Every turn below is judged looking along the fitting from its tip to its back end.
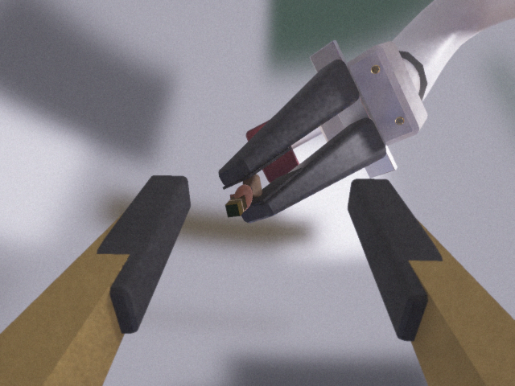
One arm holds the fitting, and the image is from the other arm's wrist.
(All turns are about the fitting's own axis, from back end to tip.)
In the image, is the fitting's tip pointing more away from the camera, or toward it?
Toward
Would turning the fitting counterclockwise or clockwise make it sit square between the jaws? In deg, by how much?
19 degrees counterclockwise
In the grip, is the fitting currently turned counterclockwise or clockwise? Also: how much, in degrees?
19 degrees clockwise
